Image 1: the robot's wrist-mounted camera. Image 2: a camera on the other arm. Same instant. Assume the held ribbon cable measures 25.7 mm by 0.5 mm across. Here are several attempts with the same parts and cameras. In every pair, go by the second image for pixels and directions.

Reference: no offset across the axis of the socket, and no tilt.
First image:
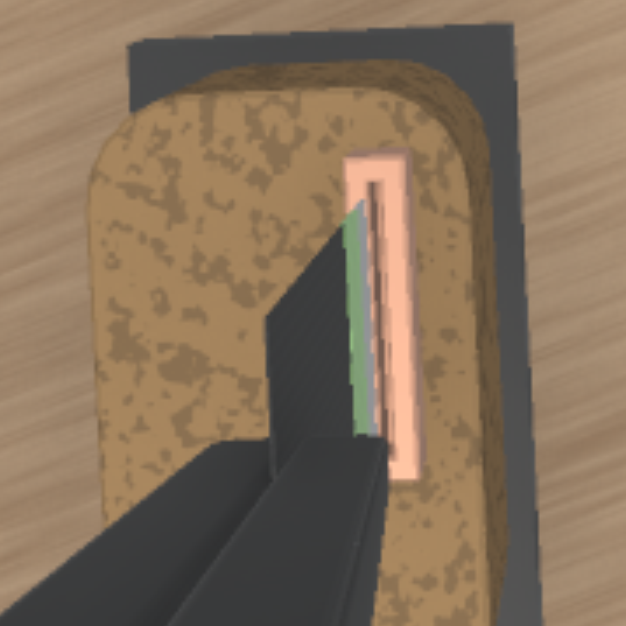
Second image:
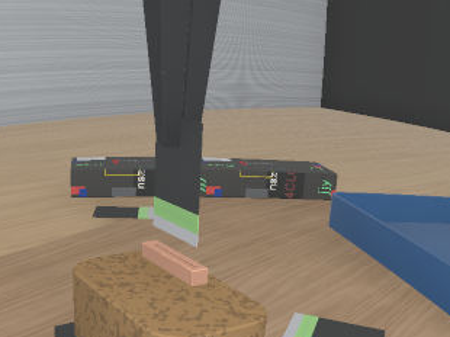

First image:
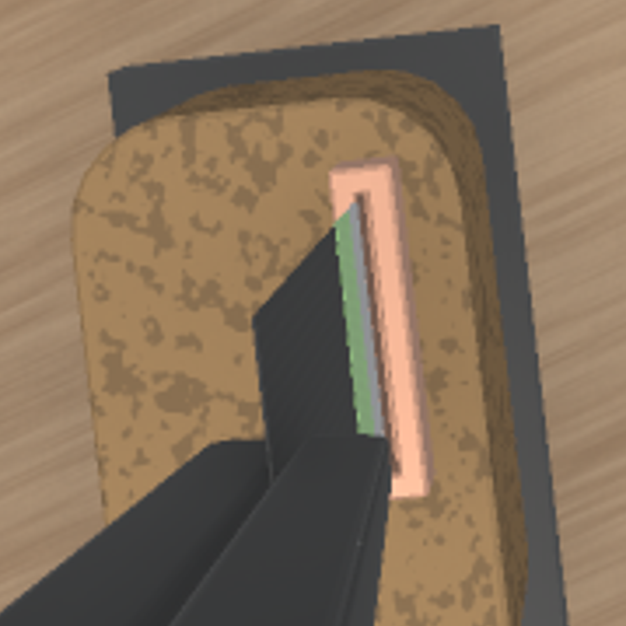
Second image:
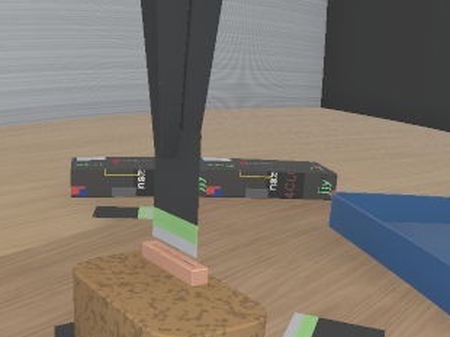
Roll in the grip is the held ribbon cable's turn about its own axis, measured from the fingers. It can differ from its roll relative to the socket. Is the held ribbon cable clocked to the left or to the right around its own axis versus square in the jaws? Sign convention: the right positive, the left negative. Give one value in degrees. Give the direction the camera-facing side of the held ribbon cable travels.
4
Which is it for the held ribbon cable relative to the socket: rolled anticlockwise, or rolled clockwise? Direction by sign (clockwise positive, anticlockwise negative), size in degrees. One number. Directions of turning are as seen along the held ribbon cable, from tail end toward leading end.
0
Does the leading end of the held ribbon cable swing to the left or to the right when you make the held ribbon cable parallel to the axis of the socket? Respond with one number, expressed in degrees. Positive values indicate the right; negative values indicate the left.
0
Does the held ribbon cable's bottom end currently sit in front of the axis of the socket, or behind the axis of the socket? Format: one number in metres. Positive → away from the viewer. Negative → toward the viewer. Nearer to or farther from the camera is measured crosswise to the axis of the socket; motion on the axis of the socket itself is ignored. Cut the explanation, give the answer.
0.0000

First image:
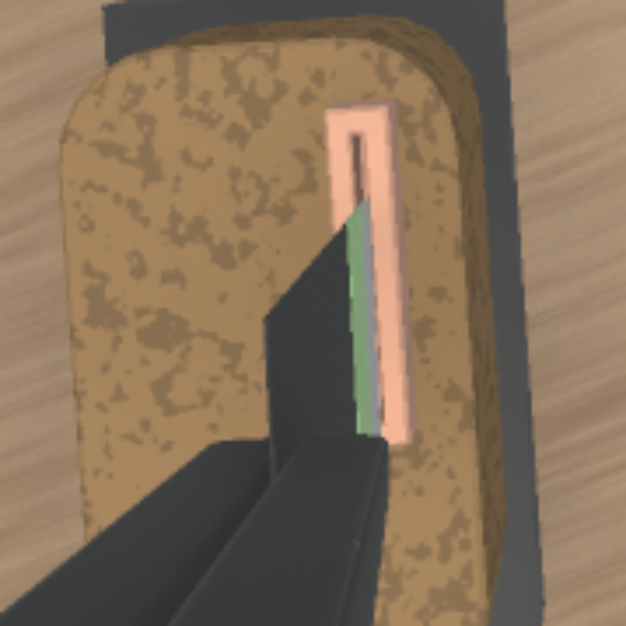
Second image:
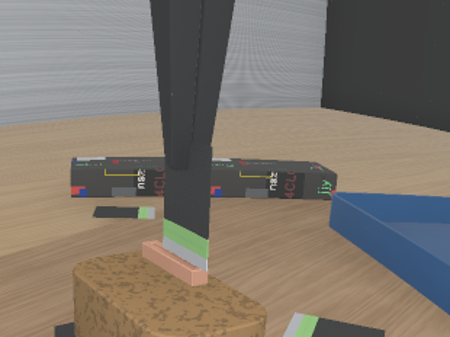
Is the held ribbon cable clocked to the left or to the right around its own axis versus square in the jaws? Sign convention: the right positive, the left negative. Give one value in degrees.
0
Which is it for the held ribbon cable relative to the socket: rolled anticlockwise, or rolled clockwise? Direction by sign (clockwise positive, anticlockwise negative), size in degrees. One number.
1
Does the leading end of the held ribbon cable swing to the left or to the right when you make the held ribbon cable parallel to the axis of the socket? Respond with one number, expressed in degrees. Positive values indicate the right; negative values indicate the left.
0
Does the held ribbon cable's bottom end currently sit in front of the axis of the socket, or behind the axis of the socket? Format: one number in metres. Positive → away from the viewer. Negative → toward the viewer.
-0.0045

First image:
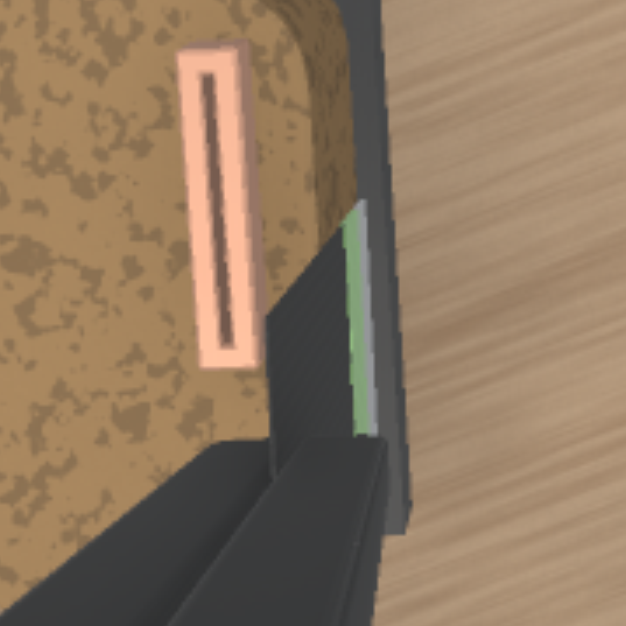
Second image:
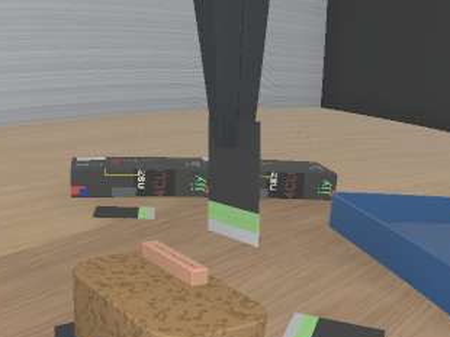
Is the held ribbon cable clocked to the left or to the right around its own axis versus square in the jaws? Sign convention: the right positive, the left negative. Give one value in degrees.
0
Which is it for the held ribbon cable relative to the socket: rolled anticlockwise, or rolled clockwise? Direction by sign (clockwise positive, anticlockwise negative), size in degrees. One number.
0
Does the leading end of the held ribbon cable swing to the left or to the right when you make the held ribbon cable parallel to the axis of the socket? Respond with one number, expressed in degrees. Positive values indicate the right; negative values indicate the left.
-3
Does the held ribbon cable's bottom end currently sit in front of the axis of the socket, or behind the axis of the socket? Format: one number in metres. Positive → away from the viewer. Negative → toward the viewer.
0.0000

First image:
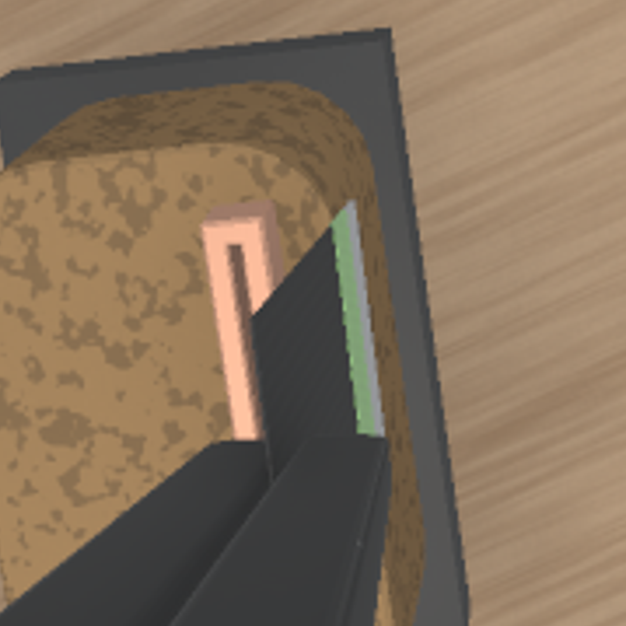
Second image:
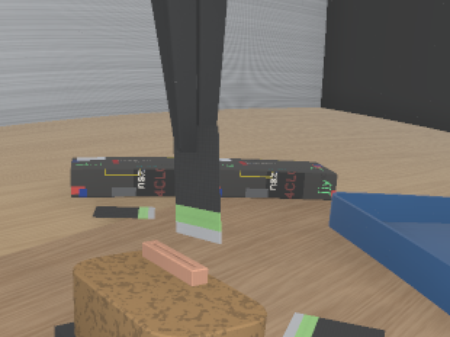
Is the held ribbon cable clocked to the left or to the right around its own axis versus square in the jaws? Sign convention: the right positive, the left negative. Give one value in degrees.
4
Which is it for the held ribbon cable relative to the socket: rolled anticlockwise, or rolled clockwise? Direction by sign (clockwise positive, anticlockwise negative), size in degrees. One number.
-1
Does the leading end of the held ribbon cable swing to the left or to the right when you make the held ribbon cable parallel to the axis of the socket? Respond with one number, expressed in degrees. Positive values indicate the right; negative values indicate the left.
-4
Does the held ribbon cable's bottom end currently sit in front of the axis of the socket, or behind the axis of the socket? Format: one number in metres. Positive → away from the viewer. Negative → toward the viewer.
0.0098
